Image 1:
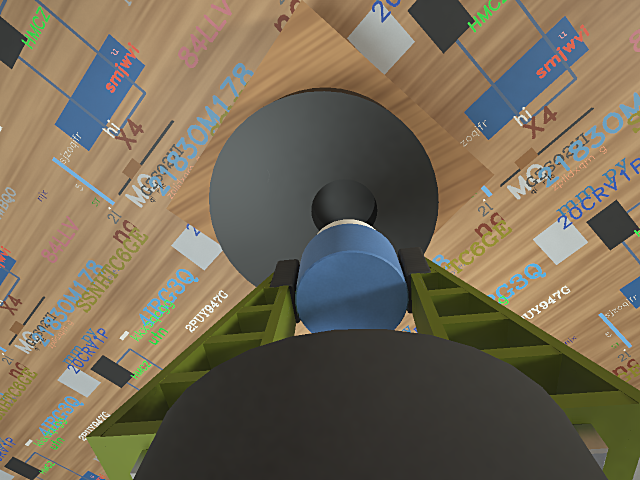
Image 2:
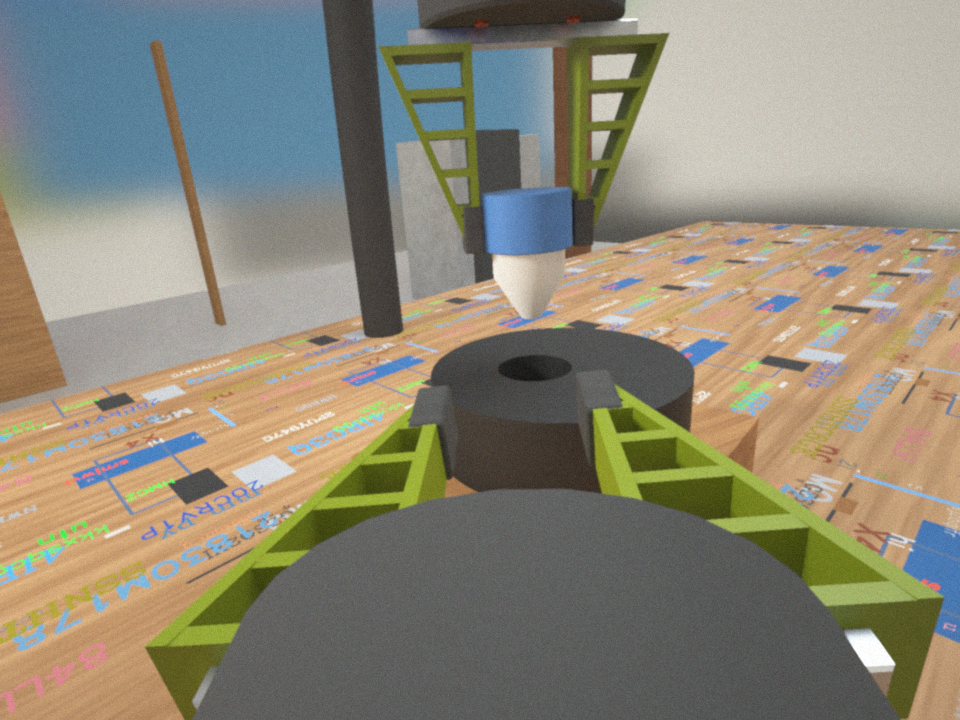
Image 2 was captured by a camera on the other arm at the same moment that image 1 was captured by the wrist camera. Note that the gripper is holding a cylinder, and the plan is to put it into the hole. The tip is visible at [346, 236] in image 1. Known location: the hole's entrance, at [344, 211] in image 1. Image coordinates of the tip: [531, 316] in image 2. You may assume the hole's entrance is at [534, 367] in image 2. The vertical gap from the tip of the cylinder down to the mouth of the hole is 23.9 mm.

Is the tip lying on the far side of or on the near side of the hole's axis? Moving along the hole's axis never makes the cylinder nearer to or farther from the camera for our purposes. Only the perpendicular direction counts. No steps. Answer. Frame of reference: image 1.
far side
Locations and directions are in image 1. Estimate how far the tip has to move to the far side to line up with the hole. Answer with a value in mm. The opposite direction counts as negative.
-3.6
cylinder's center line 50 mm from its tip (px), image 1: [351, 294]
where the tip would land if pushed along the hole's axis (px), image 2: [532, 364]
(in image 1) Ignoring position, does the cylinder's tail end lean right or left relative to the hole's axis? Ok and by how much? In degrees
right, 0.7 deg
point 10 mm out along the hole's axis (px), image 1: [344, 218]
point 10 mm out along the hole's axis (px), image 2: [534, 347]
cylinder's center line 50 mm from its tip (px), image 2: [526, 203]
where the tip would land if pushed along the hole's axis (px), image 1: [345, 217]
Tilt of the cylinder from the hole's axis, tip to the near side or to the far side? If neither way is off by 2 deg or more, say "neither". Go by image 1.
neither
